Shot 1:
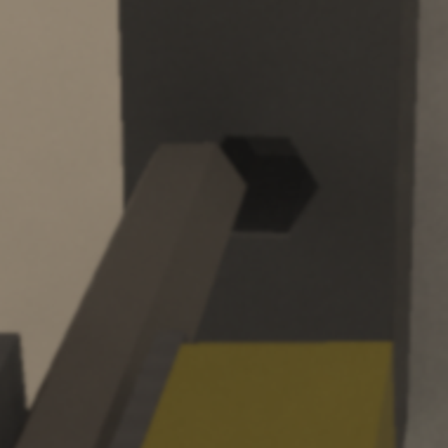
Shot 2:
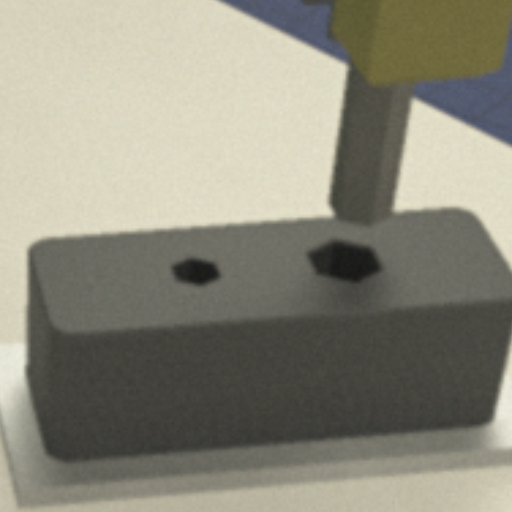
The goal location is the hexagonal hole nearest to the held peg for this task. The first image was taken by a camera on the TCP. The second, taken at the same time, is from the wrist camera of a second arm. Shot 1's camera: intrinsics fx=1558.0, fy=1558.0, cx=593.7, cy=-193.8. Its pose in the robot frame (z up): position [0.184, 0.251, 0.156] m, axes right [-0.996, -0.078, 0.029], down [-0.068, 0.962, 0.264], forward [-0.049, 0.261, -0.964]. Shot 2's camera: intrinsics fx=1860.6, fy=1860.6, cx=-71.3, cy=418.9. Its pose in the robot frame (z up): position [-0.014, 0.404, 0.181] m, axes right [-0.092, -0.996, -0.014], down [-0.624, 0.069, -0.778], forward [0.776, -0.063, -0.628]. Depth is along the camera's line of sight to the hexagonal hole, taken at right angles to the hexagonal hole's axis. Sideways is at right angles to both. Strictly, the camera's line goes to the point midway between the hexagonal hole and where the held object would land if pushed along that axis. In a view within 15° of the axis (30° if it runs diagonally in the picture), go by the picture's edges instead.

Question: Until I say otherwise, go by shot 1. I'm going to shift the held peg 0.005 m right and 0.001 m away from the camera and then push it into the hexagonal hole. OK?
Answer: Not yet. Twist the held peg 3° clockwise, as seen from its back end. Then make that move, and push it straight in.
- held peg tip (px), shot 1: [190, 186]
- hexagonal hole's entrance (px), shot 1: [256, 187]
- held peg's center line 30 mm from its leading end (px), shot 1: [101, 404]
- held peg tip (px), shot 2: [359, 209]
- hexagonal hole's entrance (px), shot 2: [344, 260]
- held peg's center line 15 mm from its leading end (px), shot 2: [374, 119]
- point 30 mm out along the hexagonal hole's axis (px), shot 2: [372, 77]
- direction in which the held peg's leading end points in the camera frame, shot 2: [0.01, 0.77, 0.64]
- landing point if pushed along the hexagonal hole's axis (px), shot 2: [354, 241]
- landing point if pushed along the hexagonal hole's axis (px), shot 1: [204, 155]

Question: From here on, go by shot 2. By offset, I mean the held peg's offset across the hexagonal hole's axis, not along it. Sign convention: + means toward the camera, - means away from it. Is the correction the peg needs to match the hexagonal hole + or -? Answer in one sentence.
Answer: The correction is +.

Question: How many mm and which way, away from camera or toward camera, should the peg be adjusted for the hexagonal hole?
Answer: 5 mm toward the camera.

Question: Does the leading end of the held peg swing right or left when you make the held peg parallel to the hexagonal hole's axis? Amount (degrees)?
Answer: 0°
